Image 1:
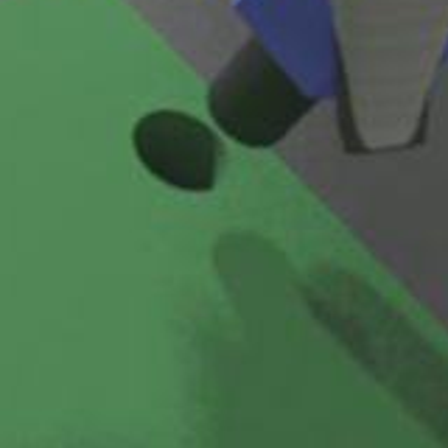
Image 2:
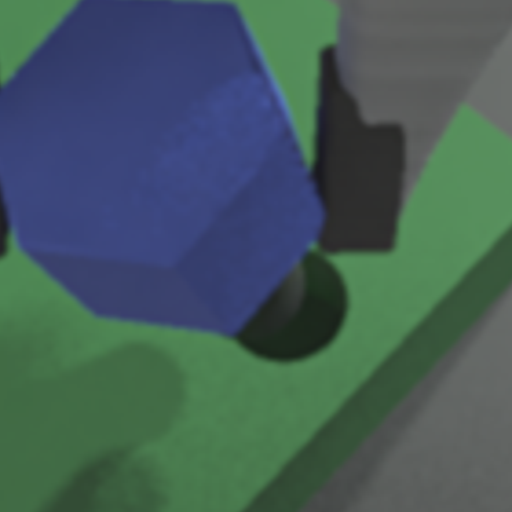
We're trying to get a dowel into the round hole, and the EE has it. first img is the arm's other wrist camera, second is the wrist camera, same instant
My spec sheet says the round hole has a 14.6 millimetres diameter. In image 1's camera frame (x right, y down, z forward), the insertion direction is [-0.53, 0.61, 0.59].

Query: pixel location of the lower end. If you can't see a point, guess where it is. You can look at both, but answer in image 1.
(243, 114)
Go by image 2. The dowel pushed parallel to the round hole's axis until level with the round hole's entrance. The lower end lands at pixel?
(262, 330)
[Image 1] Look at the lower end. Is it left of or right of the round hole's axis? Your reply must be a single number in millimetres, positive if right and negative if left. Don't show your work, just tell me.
4.1
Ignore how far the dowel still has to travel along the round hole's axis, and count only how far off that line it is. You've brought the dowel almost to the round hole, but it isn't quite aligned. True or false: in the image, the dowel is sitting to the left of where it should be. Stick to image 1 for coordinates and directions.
False
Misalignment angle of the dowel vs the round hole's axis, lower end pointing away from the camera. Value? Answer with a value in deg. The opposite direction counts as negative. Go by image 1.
8
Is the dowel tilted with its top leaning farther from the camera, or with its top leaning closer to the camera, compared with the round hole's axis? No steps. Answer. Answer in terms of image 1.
closer
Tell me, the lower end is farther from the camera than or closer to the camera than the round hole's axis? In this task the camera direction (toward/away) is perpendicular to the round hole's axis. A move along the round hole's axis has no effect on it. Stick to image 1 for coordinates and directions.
closer
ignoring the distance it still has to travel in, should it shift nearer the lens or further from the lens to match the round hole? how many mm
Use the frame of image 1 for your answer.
further from the lens, 1.1 mm
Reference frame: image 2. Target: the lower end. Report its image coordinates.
(252, 291)
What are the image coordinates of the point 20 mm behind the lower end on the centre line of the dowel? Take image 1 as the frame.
(318, 30)
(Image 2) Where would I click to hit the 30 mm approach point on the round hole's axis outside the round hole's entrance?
(263, 191)
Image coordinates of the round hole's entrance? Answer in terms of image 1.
(182, 150)
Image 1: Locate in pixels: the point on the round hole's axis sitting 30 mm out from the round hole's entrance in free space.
(280, 1)
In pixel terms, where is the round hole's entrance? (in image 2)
(285, 303)
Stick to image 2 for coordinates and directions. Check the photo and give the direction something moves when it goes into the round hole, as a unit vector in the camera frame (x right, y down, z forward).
[0.09, 0.31, 0.95]
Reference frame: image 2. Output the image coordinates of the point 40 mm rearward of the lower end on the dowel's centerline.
(127, 123)
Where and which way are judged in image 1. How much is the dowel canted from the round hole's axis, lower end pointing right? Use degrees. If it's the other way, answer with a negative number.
-5
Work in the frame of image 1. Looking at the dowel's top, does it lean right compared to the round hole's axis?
yes
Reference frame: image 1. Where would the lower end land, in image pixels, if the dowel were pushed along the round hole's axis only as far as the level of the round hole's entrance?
(204, 170)
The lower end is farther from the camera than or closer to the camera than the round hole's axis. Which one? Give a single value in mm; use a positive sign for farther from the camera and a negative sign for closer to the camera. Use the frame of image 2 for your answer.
-2.7
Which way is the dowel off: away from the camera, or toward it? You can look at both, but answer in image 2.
toward
